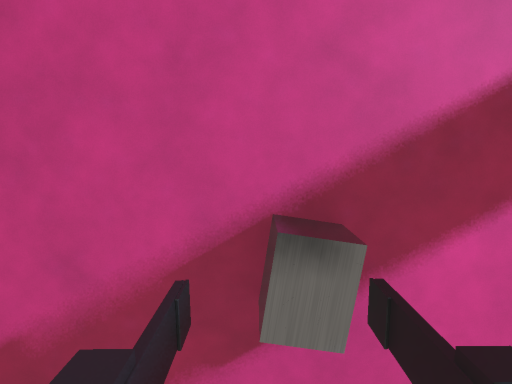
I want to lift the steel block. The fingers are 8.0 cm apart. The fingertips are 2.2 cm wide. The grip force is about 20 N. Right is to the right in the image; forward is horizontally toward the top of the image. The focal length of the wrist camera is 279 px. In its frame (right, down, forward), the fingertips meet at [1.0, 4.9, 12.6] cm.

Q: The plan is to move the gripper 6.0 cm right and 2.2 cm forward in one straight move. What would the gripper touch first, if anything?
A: Nothing

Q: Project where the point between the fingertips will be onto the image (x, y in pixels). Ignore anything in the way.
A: [416, 253]

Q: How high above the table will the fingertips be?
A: 7.8 cm

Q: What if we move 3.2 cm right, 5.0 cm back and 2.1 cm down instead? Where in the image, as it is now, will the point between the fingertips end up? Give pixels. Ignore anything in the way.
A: [333, 367]

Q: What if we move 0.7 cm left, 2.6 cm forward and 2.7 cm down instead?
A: [261, 228]
